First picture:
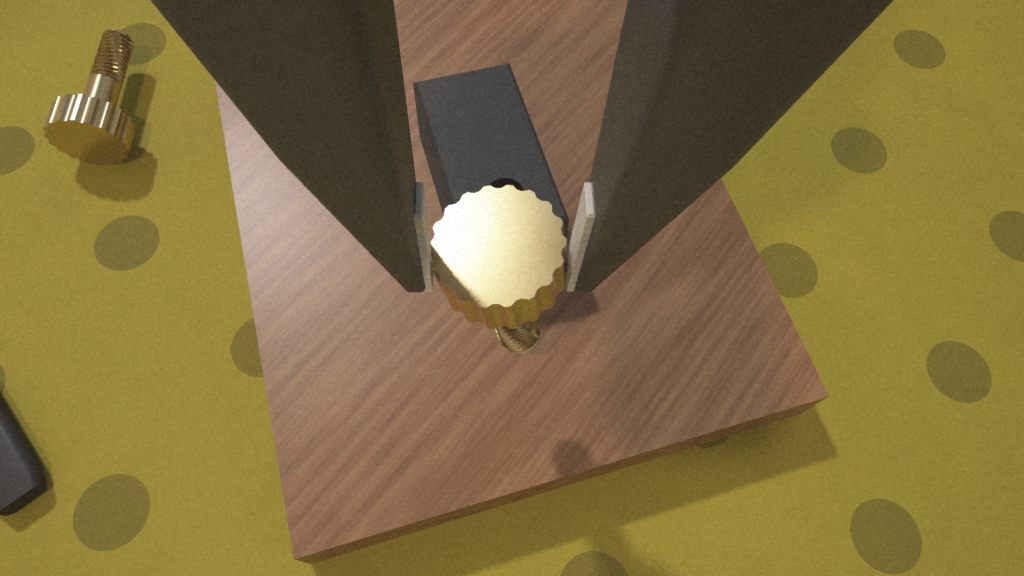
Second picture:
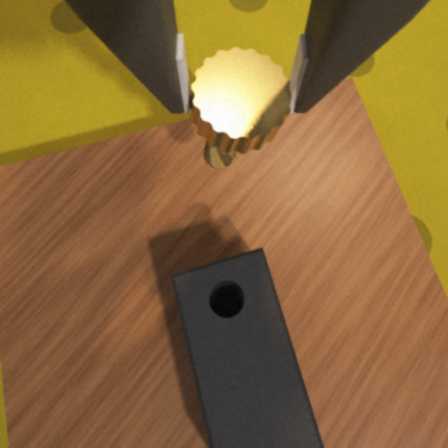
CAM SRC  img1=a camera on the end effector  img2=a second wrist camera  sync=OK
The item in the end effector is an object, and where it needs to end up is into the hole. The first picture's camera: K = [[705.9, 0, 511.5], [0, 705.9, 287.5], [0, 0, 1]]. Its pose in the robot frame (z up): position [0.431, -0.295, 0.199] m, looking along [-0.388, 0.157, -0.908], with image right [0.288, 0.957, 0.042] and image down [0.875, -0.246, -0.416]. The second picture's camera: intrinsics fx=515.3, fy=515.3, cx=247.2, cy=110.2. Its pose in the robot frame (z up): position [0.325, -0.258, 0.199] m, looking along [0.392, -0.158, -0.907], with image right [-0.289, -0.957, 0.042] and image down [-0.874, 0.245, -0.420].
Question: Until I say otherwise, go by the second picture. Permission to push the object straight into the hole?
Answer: Not yet. Swing the object's rear end 8 deg left, pivoting on its leading end. Shift the object 3 mm right and 42 mm down in the image. Then guide it straight in.
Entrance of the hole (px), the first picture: [505, 194]
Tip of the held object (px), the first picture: [519, 334]
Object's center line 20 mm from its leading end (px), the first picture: [510, 299]
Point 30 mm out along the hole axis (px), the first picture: [509, 122]
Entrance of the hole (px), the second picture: [226, 298]
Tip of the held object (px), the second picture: [218, 154]
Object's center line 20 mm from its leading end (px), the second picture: [228, 129]
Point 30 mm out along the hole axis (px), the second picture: [227, 287]
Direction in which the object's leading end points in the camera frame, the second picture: [-0.18, 0.41, 0.89]
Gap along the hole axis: 7 mm
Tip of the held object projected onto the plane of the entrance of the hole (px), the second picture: [218, 161]
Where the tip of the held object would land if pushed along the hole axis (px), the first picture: [518, 344]
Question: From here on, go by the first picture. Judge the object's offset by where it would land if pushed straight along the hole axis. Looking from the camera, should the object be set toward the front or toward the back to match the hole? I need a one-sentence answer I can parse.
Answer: It should be set toward the back.
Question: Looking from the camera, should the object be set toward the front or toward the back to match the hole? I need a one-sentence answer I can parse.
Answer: It should be set toward the back.
